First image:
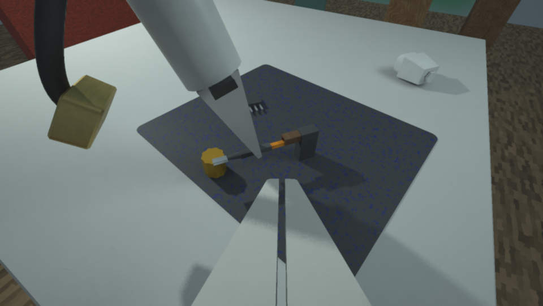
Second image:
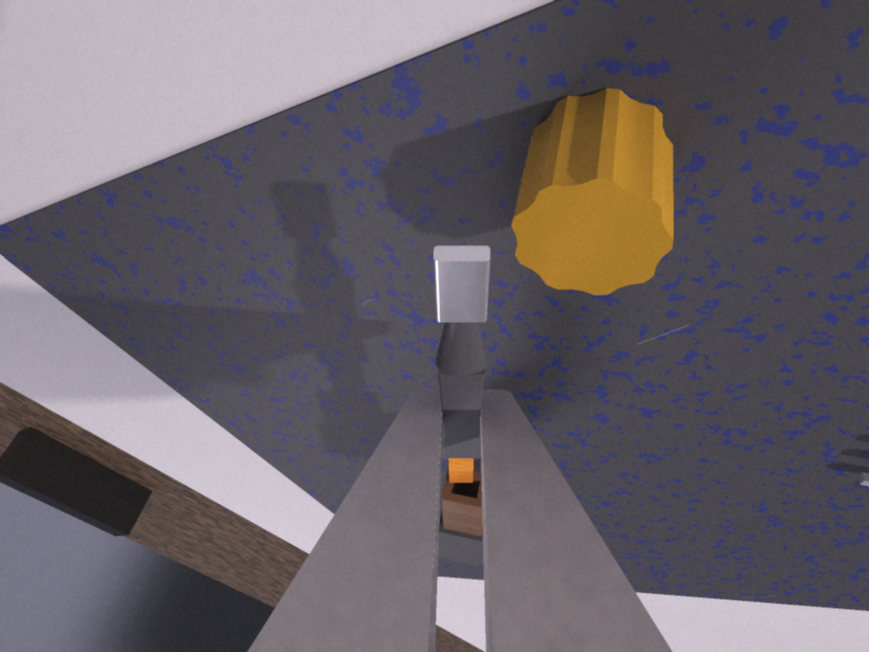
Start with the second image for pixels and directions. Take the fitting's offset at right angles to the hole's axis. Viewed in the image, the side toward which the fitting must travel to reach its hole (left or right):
Right
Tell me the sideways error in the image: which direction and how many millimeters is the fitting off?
Left, 1.1 mm
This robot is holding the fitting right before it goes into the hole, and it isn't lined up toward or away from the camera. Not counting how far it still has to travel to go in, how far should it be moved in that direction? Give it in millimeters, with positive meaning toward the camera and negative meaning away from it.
+2.8 mm
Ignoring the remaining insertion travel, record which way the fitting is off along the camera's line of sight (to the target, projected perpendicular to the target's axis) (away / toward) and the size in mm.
Away, 2.8 mm
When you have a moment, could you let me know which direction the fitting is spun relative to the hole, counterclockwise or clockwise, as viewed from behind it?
Counterclockwise
